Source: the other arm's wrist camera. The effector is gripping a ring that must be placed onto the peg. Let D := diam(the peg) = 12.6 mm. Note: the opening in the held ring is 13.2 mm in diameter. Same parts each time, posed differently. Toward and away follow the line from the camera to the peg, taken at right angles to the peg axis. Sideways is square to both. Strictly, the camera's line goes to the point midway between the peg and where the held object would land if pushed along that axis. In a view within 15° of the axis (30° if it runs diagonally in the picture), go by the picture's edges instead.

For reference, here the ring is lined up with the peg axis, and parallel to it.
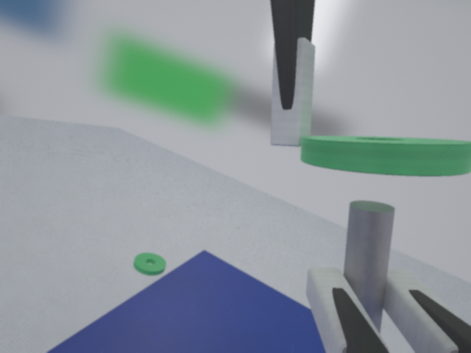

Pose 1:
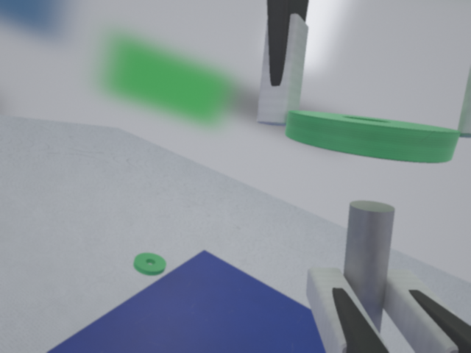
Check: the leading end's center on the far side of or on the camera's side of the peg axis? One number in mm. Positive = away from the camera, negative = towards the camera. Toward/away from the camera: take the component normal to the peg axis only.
-2.3

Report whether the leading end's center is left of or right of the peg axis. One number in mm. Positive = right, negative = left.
-4.8

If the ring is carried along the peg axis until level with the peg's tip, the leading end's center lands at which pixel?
(354, 205)
